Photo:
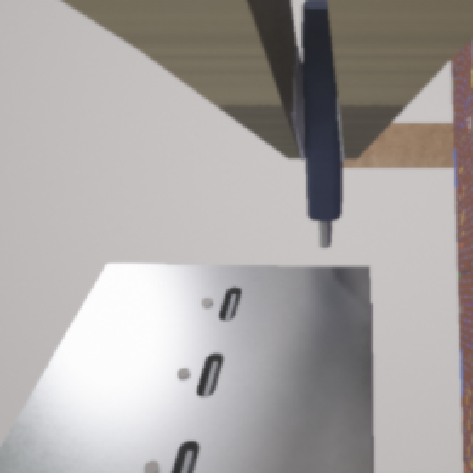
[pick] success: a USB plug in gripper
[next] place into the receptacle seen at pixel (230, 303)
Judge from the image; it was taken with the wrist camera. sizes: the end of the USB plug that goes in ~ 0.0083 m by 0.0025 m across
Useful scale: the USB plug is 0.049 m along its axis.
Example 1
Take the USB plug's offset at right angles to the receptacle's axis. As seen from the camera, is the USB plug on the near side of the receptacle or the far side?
far
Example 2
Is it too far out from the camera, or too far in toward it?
Too far out from the camera, 16 mm.
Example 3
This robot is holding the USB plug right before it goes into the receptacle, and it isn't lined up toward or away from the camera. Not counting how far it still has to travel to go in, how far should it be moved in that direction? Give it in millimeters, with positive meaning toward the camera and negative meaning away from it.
+16 mm
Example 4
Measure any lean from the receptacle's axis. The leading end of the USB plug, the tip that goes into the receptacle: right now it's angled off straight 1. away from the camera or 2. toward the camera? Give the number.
2
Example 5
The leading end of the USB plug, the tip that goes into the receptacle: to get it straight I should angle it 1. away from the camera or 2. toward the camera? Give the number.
1
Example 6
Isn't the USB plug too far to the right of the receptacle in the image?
Yes
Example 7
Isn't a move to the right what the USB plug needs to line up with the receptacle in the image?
No
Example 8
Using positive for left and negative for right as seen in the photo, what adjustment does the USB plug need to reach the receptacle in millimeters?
+19 mm
